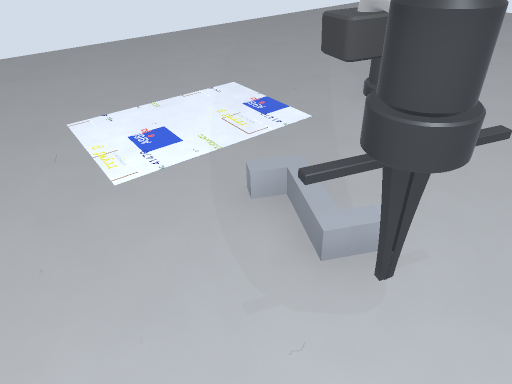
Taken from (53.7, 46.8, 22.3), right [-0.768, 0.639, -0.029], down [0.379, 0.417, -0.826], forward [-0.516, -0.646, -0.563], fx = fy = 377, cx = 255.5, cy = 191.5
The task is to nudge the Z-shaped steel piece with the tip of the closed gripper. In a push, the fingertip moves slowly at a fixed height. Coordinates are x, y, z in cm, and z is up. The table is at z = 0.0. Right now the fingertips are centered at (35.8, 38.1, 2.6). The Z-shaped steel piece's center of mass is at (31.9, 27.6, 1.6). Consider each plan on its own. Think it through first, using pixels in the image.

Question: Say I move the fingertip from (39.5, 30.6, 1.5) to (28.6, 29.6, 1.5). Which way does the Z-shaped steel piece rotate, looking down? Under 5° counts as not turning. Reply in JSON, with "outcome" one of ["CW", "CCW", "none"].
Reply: Center of mass: (310, 201)
Path: (270, 256) to (349, 197)
Looking along the push, its line passes 2.2 cm right of the center of mass.
Pushing on the right turns it counterclockwise.
Answer: {"outcome": "CCW"}

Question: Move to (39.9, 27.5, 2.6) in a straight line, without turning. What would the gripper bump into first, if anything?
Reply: Path of the gripper's tip: (383, 276) to (241, 228)
Height above the table: 2.6 cm to 2.6 cm
Nothing is in the way.
Answer: Nothing

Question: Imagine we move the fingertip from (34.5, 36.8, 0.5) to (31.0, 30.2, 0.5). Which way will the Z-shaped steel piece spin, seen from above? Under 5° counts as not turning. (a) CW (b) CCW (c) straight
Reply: Center of mass: (310, 201)
Path: (374, 278) to (336, 219)
Looking along the push, its line passes 2.0 cm right of the center of mass.
Pushing on the right turns it counterclockwise.
Answer: b
